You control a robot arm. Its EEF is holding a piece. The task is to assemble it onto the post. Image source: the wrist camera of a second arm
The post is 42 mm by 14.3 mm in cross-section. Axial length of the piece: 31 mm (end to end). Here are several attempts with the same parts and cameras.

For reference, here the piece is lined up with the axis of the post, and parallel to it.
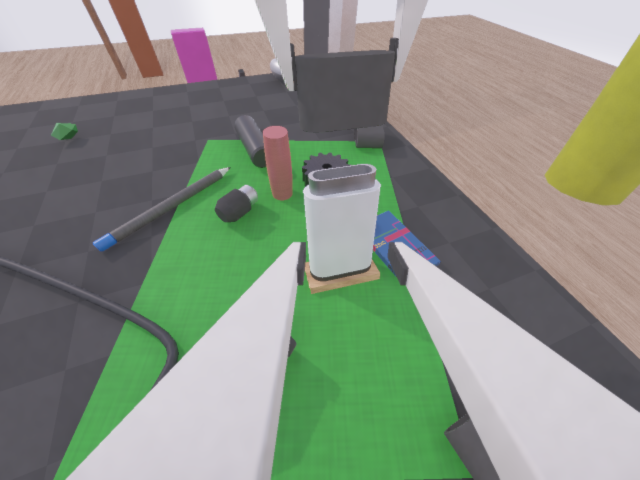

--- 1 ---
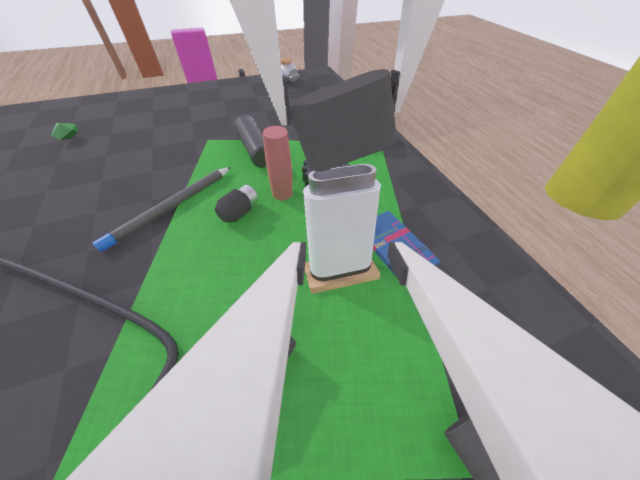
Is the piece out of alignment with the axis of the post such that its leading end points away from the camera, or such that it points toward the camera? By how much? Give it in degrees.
4° away

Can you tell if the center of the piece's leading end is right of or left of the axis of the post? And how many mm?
5 mm right

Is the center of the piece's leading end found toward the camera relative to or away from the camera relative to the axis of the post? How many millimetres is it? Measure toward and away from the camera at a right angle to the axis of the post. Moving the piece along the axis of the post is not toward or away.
13 mm toward

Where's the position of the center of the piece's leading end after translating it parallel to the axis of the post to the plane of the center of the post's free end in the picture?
(350, 182)

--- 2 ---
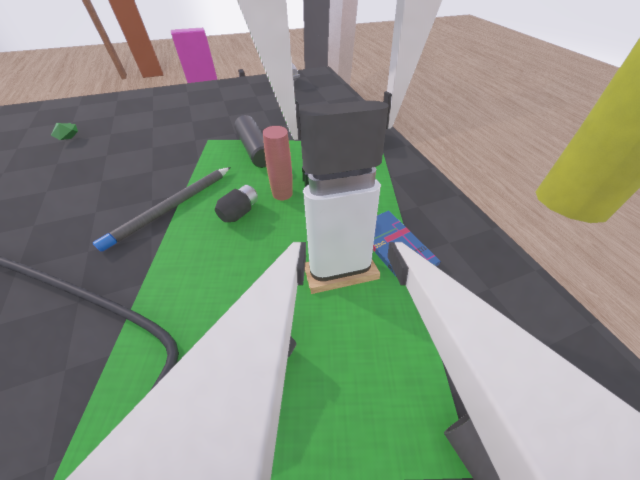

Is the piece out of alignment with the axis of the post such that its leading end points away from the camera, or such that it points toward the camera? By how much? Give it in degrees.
0°

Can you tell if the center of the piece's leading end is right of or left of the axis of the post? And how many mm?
0 mm

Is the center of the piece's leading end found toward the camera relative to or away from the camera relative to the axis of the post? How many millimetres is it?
0 mm

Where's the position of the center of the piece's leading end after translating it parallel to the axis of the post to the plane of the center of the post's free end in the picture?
(342, 172)

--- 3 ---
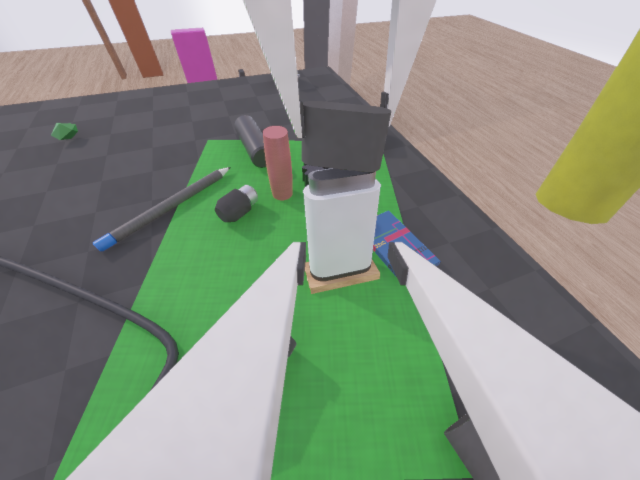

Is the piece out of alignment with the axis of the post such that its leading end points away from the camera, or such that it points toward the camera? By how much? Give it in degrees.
3° toward

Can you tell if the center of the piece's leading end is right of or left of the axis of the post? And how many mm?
1 mm left

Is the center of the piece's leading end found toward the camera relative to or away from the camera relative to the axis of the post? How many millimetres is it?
3 mm away

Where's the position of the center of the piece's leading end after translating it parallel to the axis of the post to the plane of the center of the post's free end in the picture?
(340, 169)

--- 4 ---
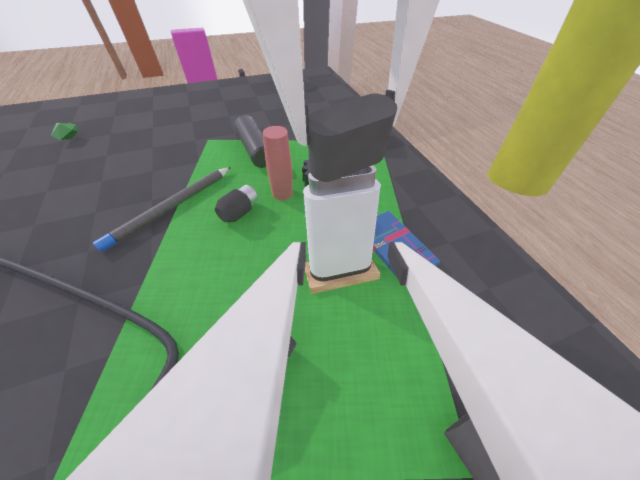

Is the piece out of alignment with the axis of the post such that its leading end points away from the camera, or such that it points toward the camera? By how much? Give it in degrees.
20° away

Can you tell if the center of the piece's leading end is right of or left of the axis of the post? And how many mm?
2 mm right

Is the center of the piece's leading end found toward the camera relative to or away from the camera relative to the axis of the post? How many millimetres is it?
1 mm away

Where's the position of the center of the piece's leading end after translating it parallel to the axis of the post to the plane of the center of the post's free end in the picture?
(346, 171)

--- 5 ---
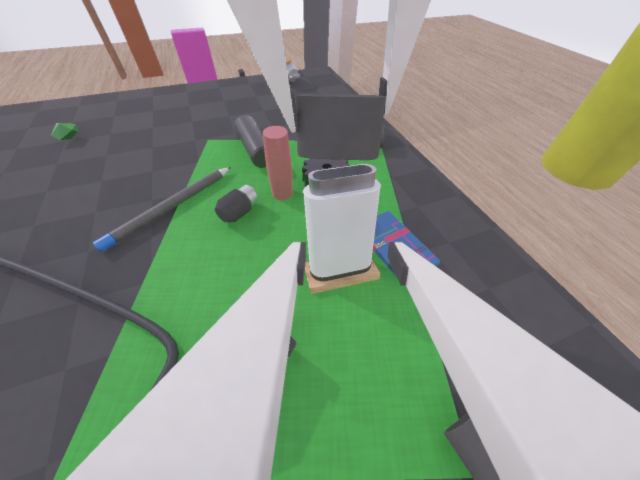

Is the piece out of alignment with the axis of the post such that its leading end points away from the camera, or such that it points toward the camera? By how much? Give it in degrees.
8° toward

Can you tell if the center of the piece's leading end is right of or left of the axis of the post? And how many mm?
3 mm left

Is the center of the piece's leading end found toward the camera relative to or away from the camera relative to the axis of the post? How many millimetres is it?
3 mm away

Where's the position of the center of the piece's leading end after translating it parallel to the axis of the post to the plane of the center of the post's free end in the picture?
(337, 170)

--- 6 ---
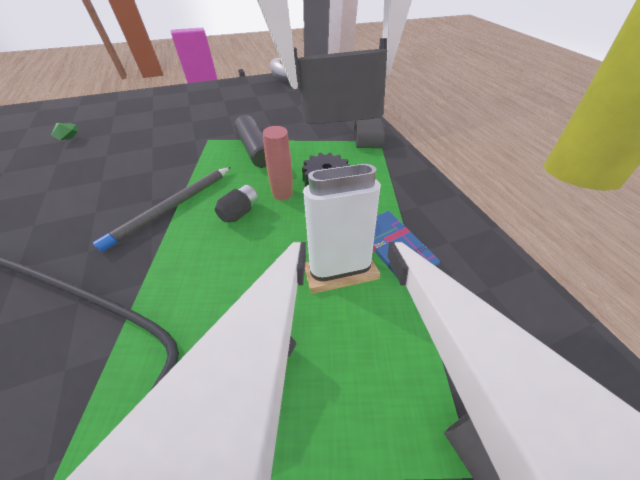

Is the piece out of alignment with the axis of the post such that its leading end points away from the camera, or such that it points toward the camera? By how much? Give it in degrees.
0°

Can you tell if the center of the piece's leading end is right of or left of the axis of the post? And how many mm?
0 mm

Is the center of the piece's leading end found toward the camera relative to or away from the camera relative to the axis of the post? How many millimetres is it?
20 mm away

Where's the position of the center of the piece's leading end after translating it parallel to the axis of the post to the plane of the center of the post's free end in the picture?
(342, 158)

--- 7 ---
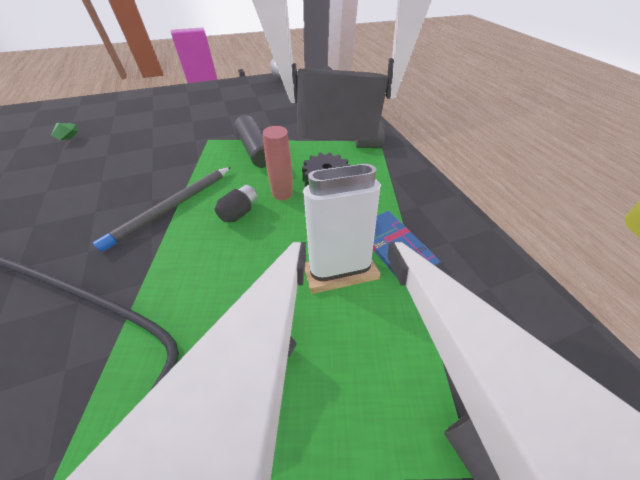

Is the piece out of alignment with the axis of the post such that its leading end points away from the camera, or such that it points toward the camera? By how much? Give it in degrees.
2° toward

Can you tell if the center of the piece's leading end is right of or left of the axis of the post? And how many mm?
3 mm left

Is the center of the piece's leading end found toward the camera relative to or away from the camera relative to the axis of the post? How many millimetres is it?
10 mm away

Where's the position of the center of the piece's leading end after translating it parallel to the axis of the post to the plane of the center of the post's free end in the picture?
(337, 165)
